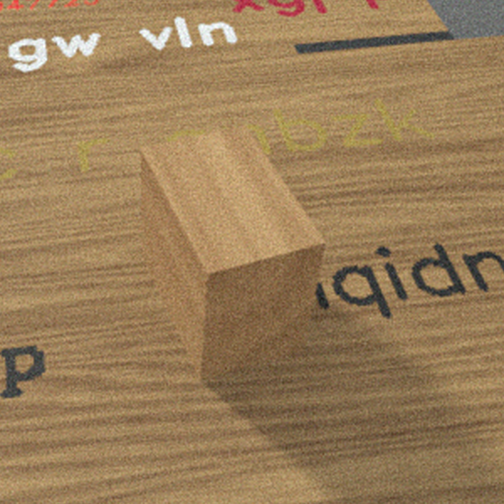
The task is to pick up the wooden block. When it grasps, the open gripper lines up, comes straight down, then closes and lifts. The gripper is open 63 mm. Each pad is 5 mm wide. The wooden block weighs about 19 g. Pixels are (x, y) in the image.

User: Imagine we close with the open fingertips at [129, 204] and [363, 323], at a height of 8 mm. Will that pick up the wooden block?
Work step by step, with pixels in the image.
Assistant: Way in: clear.
The fingers overlap it by 26 mm from their tips.
They meet a corner or a slope.
That's too steep for friction to hold.
Answer: No.
